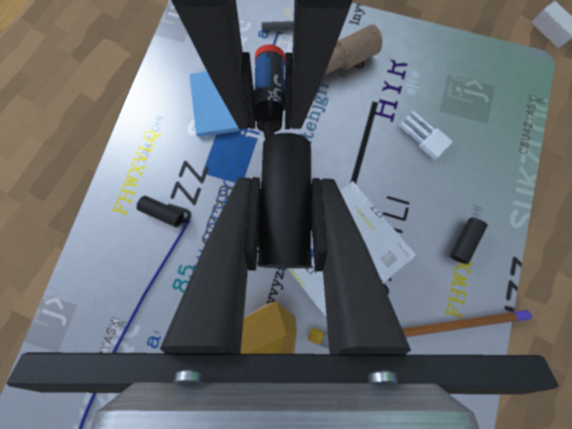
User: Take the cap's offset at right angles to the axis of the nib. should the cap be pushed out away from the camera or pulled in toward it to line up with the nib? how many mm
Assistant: pushed out away from the camera, 10.0 mm

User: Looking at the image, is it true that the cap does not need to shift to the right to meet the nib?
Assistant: Yes
